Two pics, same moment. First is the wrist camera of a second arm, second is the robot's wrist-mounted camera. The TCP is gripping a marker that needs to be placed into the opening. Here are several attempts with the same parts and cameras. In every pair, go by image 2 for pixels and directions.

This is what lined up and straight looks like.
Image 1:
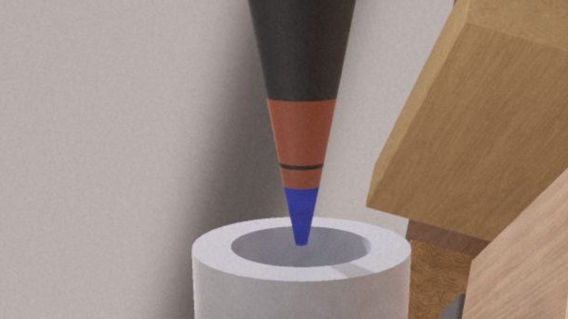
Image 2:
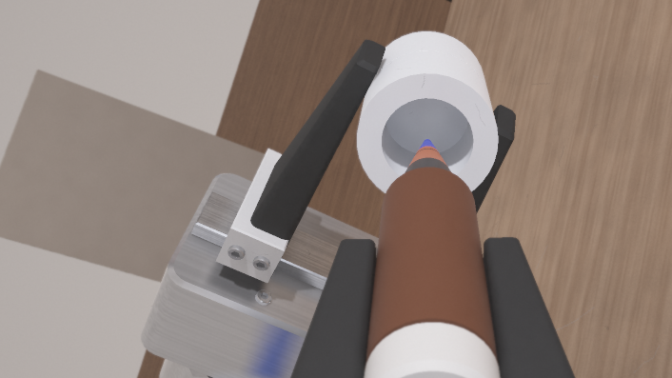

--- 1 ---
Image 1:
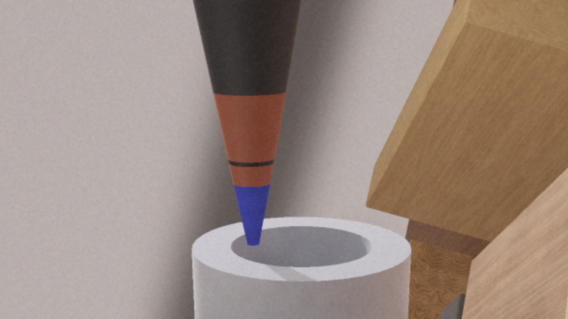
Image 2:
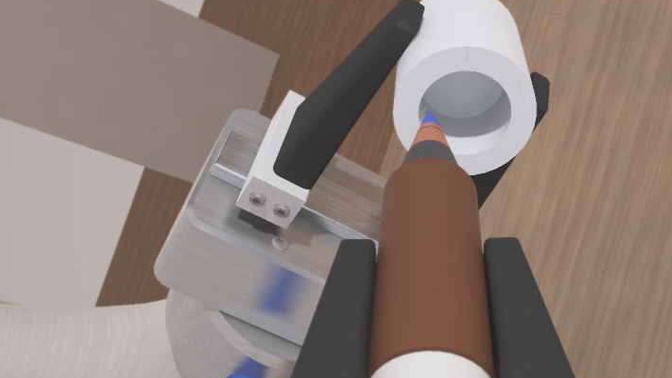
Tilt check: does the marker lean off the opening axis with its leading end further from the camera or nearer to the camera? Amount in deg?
Further, 1 deg
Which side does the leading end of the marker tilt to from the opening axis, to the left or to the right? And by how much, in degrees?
0 deg
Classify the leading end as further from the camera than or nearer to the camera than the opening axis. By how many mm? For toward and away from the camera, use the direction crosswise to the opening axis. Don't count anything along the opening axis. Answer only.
Nearer, 0.9 mm
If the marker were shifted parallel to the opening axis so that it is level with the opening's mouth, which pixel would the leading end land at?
[429, 112]
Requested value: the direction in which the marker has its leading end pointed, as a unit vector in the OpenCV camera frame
[0.01, -0.53, 0.85]

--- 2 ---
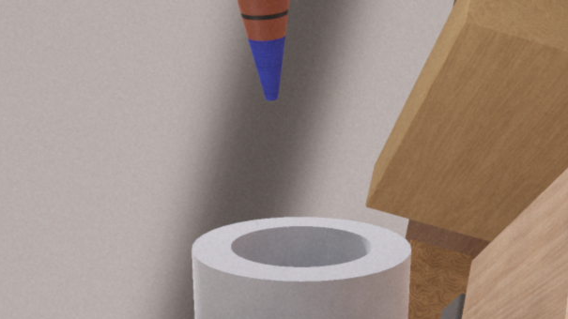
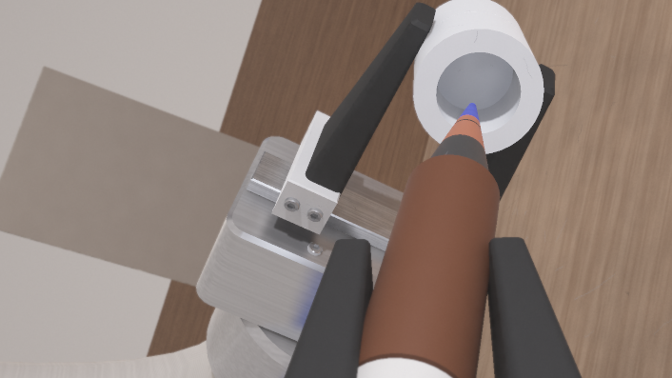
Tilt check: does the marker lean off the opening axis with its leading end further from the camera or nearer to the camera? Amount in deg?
Nearer, 7 deg
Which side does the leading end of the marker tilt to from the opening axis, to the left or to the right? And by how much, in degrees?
Right, 11 deg
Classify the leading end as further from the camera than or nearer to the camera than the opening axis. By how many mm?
Nearer, 4.6 mm
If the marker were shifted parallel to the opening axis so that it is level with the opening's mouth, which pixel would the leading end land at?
[467, 79]
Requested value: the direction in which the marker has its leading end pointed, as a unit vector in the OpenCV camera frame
[0.16, -0.56, 0.81]

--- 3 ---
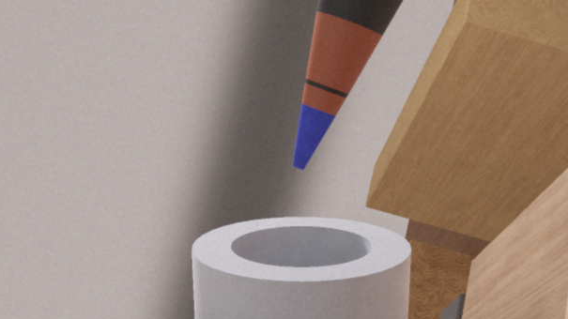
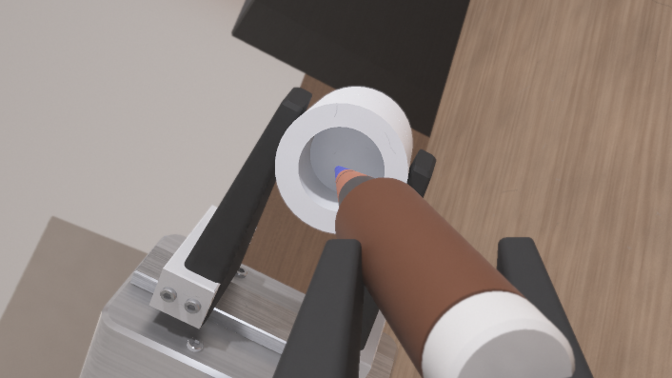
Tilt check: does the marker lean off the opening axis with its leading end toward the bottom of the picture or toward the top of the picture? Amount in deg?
Up, 5 deg
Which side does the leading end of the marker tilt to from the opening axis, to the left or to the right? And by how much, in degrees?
Left, 19 deg
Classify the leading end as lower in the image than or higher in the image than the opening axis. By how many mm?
Higher, 2.5 mm
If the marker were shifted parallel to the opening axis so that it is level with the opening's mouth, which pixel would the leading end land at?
[343, 160]
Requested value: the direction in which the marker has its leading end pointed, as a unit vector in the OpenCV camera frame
[-0.31, -0.31, 0.90]
